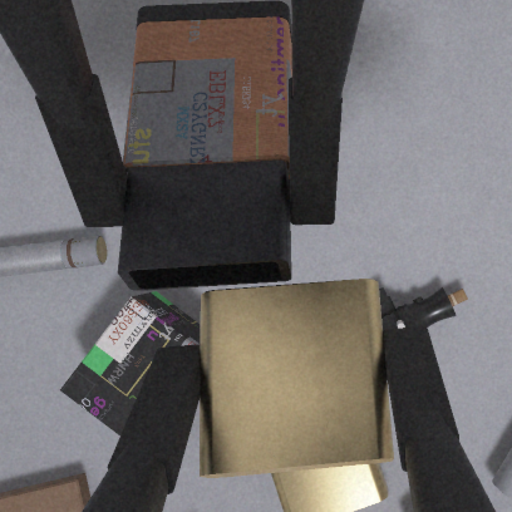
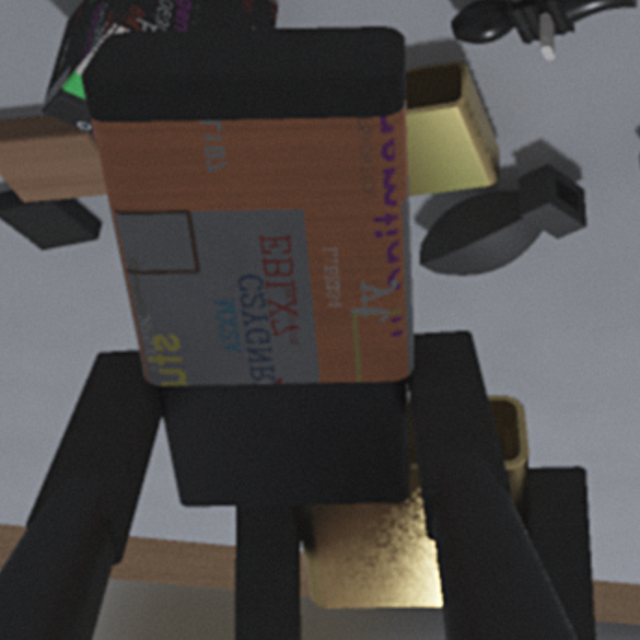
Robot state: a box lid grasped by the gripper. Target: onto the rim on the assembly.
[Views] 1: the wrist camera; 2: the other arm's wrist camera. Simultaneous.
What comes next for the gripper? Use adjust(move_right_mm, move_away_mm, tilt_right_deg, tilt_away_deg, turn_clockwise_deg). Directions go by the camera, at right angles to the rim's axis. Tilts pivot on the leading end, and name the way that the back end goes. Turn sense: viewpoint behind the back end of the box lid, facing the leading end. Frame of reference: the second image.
adjust(-16.6, -7.8, -1, -6, 0)
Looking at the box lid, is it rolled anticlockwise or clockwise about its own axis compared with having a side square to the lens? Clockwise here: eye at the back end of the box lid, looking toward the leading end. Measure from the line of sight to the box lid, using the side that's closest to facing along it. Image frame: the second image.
anticlockwise
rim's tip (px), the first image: (207, 275)
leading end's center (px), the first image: (291, 293)
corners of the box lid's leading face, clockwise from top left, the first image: (197, 290), (378, 276), (377, 296), (211, 309)
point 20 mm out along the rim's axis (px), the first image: (203, 376)
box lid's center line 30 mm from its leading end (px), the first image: (298, 444)
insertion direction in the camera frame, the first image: [-0.08, -0.88, 0.47]
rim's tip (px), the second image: (297, 476)
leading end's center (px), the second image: (408, 432)
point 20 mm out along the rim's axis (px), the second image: (308, 571)
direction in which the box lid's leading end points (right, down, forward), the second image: [-0.03, -0.80, -0.60]
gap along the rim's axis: 1.0 mm
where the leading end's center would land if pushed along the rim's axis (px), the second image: (407, 427)
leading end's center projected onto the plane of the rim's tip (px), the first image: (291, 289)
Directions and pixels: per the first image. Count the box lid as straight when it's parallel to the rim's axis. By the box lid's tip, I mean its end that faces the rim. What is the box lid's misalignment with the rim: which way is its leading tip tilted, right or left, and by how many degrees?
Left, 2 degrees
